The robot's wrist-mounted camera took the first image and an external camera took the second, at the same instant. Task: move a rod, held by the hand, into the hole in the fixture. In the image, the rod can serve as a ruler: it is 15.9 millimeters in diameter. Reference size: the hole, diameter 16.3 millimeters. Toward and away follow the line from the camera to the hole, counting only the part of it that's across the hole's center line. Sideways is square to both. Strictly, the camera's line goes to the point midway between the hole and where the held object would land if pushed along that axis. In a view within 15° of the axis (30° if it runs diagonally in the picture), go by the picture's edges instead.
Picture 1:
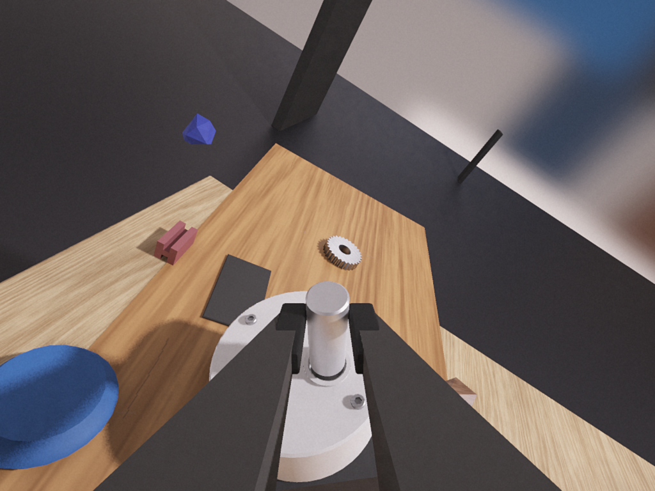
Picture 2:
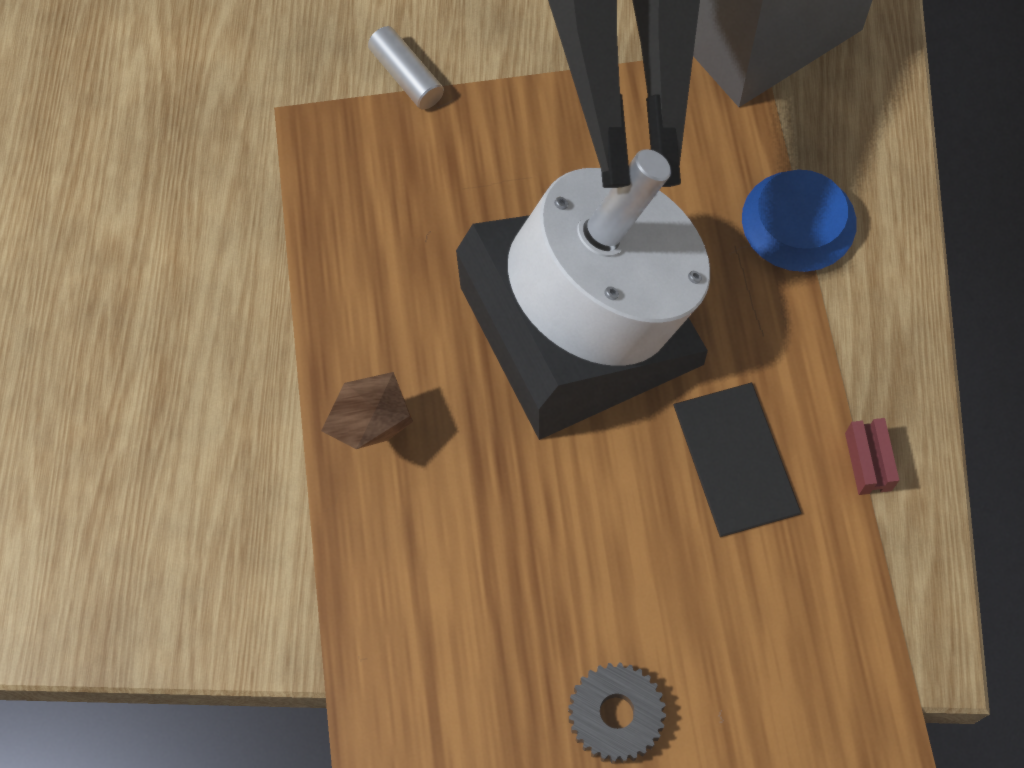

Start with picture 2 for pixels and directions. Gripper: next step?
It's lined up and straight, so guide it straight in.
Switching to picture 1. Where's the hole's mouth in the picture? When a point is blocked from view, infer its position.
(327, 362)
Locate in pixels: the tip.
(327, 360)
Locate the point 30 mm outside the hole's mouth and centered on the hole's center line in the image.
(327, 323)
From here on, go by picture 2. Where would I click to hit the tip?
(603, 231)
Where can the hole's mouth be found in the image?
(601, 234)
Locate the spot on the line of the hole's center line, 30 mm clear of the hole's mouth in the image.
(634, 190)
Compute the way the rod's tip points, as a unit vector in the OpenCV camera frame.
[-0.40, 0.52, 0.75]
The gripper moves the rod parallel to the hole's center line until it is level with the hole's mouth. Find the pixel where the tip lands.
(601, 234)
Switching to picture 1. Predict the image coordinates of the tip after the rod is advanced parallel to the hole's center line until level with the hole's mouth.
(327, 362)
